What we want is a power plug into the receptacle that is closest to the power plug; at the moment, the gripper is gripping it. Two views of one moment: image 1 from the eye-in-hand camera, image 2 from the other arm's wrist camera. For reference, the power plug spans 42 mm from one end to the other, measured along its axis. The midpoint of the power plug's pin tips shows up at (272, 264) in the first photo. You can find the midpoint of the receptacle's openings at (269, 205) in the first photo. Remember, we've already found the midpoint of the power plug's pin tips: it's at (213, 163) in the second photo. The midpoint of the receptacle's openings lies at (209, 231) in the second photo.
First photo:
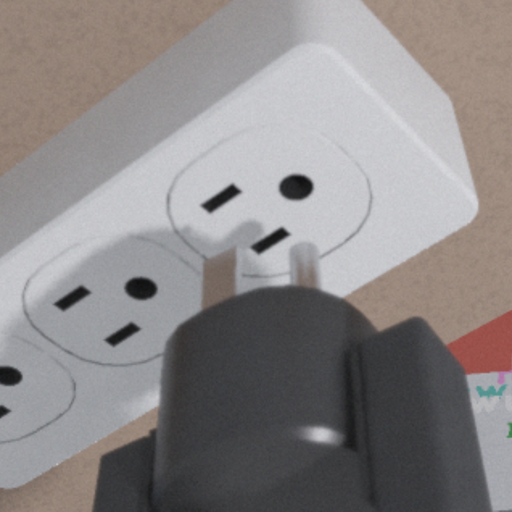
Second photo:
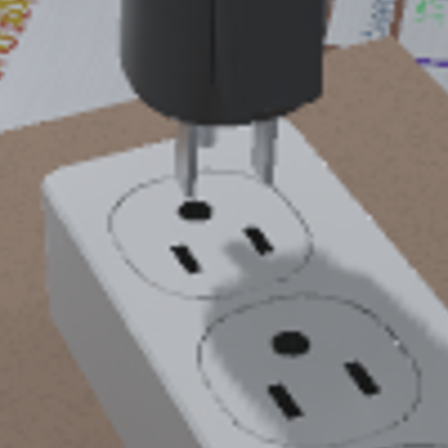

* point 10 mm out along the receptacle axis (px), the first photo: (270, 246)
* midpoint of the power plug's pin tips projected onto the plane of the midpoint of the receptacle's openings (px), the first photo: (270, 206)
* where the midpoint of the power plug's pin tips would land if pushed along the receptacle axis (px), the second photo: (212, 230)
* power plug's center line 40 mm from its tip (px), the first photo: (278, 493)
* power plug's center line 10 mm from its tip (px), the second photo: (216, 112)
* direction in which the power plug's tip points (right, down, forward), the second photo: [0.02, 0.77, 0.63]
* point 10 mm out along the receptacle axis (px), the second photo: (210, 182)

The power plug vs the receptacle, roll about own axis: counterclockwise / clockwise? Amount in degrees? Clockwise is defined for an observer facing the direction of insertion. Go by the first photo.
clockwise, 7 degrees
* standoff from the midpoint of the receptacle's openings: 14 mm

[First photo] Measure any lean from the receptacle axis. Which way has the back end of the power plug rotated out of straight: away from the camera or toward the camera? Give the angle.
Away from the camera, 2°

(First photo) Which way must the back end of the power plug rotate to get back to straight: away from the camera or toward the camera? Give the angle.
Toward the camera, 2°

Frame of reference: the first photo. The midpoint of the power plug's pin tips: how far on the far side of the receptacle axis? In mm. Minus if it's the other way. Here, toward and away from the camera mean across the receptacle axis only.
0
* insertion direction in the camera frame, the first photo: [-0.02, -0.61, 0.79]
